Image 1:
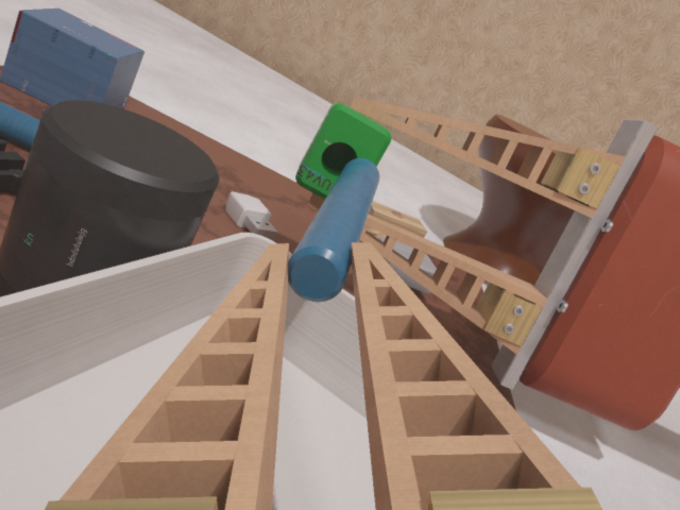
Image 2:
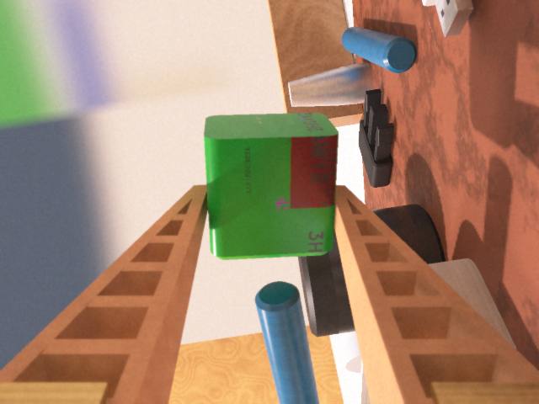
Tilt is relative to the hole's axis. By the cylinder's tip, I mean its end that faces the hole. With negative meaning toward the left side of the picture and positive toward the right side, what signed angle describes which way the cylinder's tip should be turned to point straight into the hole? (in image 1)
-9°

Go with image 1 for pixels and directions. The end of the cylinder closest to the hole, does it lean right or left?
It leans right.

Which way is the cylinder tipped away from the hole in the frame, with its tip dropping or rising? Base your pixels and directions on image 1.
rising

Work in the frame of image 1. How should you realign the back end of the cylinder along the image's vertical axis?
Tilt it up

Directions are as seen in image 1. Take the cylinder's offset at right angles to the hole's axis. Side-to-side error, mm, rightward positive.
7.3 mm

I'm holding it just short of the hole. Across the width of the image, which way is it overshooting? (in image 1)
To the right.

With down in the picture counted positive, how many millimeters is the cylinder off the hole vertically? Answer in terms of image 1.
4.0 mm

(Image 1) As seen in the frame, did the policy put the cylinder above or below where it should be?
Below

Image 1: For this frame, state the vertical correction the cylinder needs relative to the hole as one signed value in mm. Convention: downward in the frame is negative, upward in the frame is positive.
+4.0 mm
